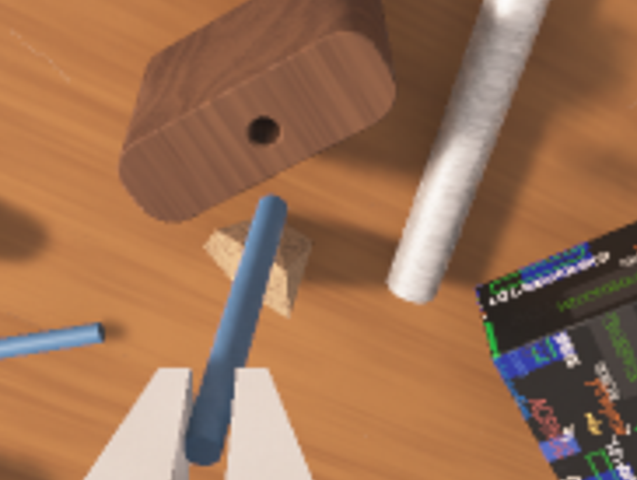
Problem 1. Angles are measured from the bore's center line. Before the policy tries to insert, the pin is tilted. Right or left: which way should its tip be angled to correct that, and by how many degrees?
Left, 8 degrees
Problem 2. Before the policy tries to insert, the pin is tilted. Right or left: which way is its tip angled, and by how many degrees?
Right, 8 degrees
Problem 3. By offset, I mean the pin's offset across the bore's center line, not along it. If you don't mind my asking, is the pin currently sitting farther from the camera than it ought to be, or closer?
farther
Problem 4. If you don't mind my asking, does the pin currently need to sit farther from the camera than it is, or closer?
closer
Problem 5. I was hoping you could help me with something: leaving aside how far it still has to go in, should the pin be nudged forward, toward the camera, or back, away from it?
forward
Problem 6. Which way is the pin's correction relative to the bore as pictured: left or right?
Left
